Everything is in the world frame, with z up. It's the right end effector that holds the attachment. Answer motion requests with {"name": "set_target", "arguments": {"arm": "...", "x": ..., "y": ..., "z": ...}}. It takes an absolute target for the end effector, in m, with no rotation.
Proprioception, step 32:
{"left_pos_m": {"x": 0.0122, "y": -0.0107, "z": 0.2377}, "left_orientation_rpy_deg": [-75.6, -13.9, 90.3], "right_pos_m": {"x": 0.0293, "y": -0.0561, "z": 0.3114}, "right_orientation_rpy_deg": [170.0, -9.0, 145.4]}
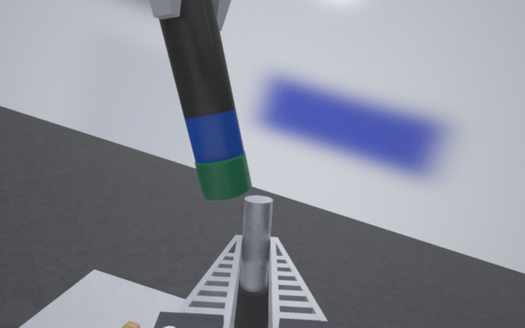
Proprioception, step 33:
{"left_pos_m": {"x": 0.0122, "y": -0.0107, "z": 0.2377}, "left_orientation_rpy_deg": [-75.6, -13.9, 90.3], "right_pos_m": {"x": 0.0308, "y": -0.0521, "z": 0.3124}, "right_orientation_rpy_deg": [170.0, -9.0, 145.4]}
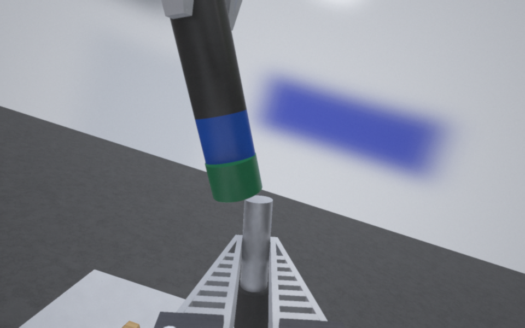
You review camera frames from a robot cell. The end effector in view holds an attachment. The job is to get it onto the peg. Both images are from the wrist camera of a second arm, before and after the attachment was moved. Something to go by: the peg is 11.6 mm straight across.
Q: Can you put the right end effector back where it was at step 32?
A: {"name": "set_target", "arguments": {"arm": "right", "x": 0.0293, "y": -0.0561, "z": 0.3114}}

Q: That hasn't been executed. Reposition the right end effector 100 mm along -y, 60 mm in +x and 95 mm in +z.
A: {"name": "set_target", "arguments": {"arm": "right", "x": 0.0908, "y": -0.1521, "z": 0.4074}}
